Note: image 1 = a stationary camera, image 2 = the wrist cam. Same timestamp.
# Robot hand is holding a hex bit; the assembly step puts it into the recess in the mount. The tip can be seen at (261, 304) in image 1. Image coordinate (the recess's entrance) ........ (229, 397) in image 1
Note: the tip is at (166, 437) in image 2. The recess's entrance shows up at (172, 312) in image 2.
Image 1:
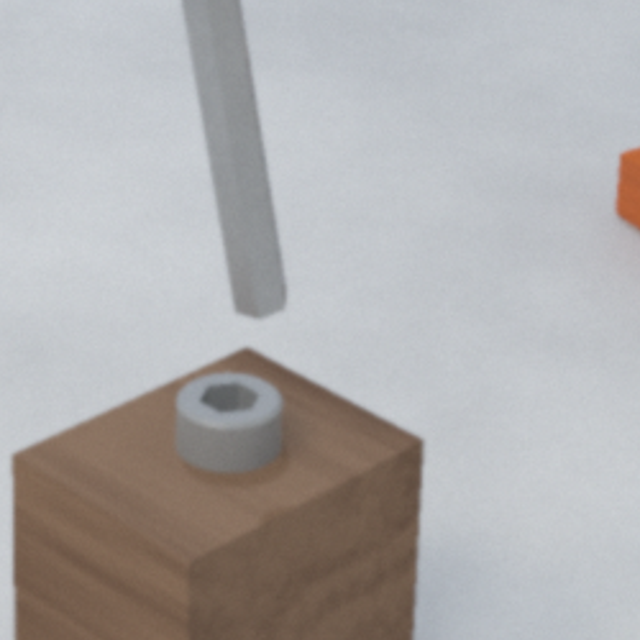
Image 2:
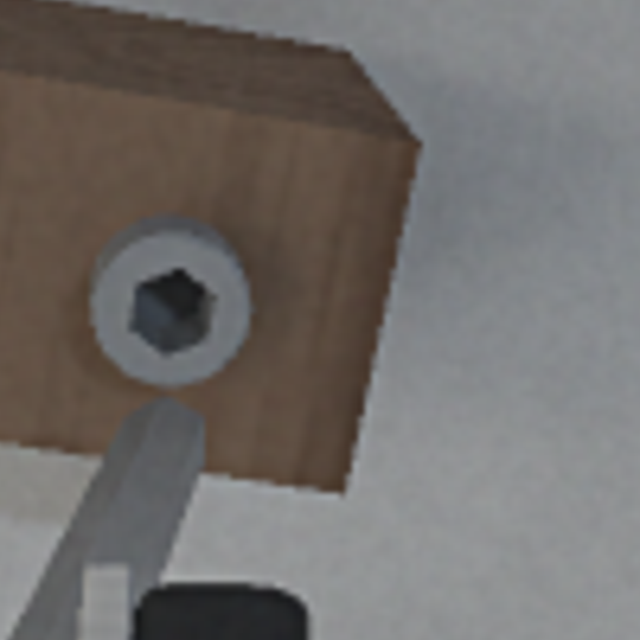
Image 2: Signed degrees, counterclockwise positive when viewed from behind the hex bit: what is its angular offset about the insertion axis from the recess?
+12

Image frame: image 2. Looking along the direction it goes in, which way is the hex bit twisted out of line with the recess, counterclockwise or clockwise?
It's twisted 12° counterclockwise out of line.

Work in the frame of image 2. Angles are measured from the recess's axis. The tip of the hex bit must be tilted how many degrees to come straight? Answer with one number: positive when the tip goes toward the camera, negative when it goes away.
+6°

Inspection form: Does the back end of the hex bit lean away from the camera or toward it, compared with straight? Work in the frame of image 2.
The back end leans 6° toward the camera.

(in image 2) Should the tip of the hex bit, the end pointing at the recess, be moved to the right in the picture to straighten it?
No

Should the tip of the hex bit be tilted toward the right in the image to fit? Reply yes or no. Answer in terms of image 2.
no

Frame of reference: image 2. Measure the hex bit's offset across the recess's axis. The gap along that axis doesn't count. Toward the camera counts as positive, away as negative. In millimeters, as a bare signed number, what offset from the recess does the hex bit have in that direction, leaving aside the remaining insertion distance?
-3.9
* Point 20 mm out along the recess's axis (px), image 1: (234, 208)
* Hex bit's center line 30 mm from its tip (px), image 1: (214, 22)
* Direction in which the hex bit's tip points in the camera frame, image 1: [0.13, 0.87, 0.48]
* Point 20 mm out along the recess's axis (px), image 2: (197, 412)
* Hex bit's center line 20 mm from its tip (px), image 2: (121, 537)
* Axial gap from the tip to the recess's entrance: 11.9 mm
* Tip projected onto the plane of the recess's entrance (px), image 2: (153, 376)
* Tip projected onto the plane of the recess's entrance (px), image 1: (258, 416)
